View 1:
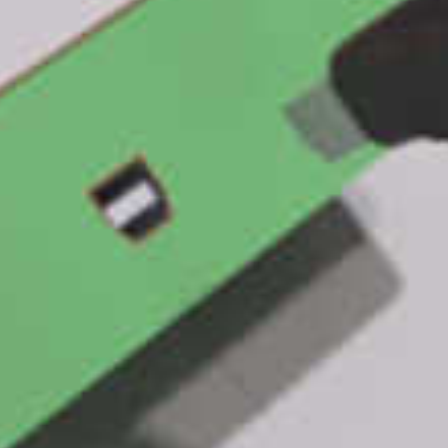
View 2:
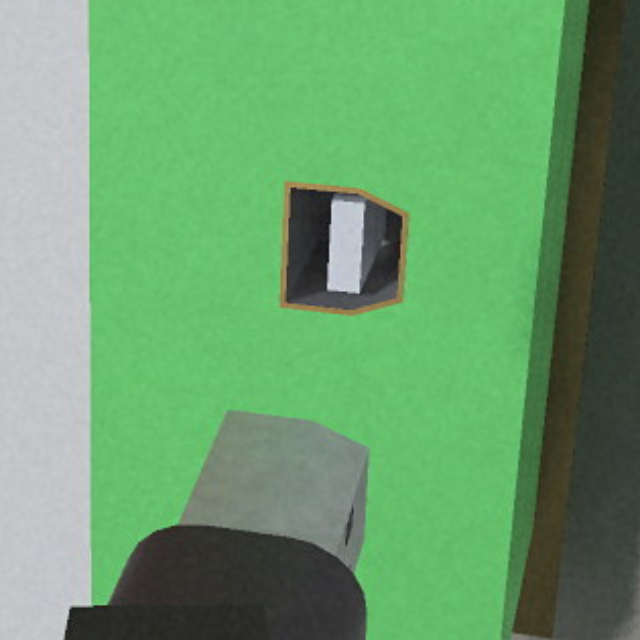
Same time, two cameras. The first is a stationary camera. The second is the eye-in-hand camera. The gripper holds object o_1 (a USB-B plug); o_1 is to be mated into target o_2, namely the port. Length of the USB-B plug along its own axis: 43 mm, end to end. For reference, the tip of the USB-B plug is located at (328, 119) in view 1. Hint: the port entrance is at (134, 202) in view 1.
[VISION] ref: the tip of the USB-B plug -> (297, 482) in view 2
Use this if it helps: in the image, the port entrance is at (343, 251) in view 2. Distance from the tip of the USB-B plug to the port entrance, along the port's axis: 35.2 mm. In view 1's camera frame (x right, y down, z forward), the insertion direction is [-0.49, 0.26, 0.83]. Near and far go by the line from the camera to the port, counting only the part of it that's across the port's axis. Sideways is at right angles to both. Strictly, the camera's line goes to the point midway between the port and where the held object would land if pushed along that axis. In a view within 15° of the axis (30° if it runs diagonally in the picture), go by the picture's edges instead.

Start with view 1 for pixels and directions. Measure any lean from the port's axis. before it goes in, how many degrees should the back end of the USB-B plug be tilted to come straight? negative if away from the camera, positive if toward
-6.2°
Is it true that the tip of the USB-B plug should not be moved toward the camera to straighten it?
No
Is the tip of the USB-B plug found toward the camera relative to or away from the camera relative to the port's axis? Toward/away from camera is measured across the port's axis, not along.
Away
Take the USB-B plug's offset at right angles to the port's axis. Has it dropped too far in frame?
Yes
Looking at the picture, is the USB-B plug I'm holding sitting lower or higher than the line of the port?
lower
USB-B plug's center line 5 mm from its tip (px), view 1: (351, 105)
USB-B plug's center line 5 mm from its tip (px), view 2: (277, 537)
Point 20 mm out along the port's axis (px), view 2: (283, 374)
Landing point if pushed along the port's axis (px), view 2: (400, 239)
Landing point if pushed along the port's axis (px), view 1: (161, 224)
